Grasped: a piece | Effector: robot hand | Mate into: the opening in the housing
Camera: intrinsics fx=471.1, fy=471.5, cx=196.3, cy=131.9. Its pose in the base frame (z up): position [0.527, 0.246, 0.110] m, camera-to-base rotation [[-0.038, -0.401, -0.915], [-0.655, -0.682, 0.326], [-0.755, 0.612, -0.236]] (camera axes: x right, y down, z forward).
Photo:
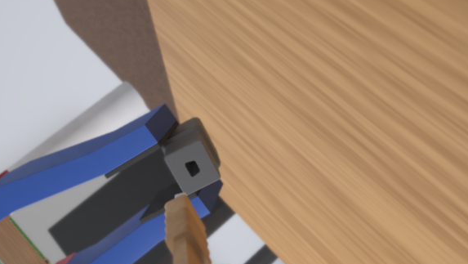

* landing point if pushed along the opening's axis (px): [181, 168]
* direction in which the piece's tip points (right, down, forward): [-0.07, -0.25, 0.97]
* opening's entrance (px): [192, 168]
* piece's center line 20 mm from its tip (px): [186, 228]
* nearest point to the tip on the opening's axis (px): [197, 199]
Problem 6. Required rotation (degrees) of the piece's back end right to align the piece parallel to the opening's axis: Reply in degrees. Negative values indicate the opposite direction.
-1
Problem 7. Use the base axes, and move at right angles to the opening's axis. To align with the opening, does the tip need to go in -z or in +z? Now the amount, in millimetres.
3.3 mm -z
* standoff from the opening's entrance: 29.7 mm
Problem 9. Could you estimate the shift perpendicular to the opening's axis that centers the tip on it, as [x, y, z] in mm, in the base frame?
[-0.4, -2.7, -3.3]
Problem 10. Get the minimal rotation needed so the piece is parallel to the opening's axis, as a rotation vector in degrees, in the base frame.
[-1, -1, 0]
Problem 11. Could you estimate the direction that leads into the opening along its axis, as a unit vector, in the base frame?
[-0.78, 0.52, -0.35]
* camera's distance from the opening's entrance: 17.6 cm
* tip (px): [183, 199]
